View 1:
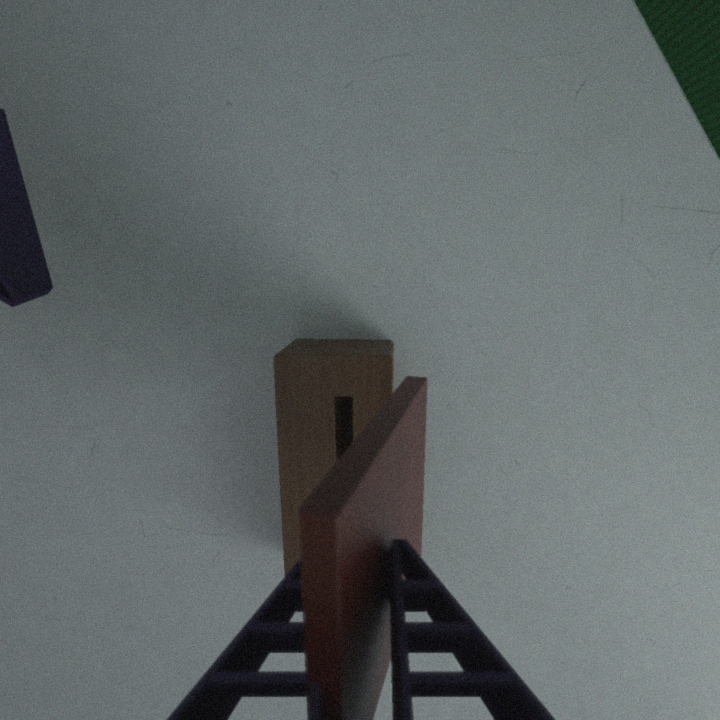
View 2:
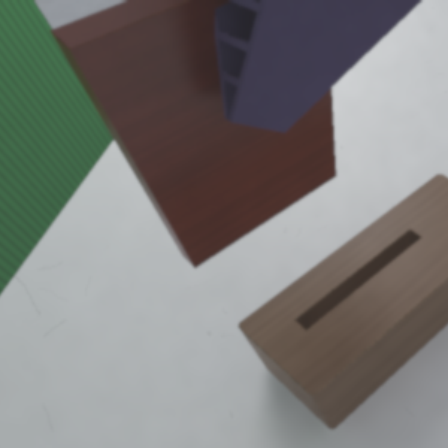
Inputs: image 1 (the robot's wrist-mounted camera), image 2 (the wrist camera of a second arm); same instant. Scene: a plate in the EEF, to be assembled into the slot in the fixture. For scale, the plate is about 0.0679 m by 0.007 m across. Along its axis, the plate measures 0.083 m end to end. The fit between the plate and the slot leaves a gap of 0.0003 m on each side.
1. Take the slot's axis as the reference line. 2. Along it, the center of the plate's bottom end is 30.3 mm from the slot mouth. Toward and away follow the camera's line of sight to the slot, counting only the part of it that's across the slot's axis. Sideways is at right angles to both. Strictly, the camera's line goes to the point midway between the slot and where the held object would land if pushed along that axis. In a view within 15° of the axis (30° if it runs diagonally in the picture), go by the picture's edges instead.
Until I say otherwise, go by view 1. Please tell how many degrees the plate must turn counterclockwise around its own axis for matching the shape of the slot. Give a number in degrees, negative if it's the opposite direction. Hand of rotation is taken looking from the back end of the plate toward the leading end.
0
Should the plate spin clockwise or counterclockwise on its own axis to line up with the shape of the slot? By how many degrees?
0°
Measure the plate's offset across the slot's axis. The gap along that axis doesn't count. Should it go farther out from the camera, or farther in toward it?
Farther out from the camera, 20.9 mm.
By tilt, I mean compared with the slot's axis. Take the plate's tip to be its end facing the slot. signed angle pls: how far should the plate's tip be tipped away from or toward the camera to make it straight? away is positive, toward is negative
+2°
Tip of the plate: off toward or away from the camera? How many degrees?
Toward, 2°
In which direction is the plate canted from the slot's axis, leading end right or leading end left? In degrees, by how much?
13° right
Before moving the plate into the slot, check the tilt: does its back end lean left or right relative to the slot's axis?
left
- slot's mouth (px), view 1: [344, 471]
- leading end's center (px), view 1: [414, 468]
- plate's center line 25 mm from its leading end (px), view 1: [398, 506]
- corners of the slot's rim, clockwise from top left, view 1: [334, 396], [352, 396], [353, 541], [337, 540]
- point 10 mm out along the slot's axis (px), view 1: [341, 483]
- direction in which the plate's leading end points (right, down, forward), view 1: [0.31, -0.23, 0.92]
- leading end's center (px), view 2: [264, 214]
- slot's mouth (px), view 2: [361, 276]
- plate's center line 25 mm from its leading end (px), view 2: [252, 167]
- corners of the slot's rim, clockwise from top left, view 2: [294, 319], [409, 229], [421, 237], [306, 330]
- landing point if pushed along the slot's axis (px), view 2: [287, 266]
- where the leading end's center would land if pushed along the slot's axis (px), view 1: [412, 435]
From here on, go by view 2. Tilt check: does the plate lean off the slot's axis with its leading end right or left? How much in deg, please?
7° left
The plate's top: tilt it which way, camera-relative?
Away from the camera.
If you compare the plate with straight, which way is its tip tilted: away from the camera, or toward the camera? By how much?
Away from the camera, 11 degrees
